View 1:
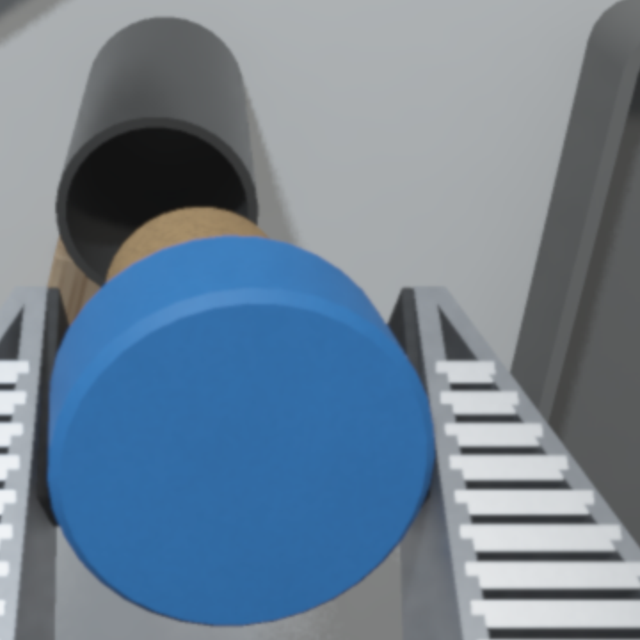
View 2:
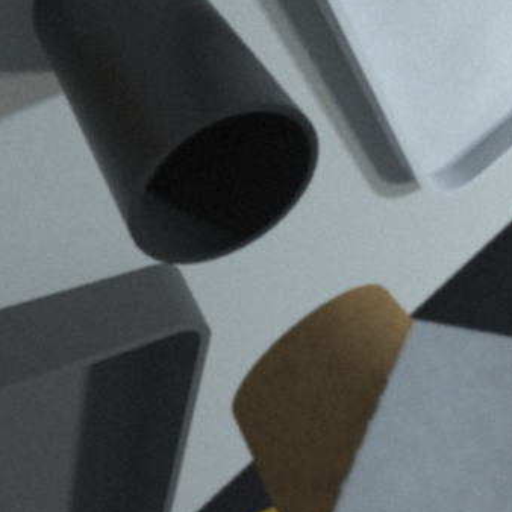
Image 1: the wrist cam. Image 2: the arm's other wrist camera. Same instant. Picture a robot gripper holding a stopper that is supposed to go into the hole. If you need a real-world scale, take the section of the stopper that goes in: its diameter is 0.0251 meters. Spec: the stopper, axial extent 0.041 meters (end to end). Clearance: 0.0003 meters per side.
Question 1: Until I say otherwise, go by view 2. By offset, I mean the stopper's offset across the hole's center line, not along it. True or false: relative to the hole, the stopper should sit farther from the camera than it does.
False
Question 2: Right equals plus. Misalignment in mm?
-2 mm
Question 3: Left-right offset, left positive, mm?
2 mm
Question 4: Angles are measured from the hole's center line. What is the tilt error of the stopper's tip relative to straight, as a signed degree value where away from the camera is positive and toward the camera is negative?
-7°
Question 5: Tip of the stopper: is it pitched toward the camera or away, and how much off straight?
Toward, 7°
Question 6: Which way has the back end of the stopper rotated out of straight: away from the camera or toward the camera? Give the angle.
Away from the camera, 7°
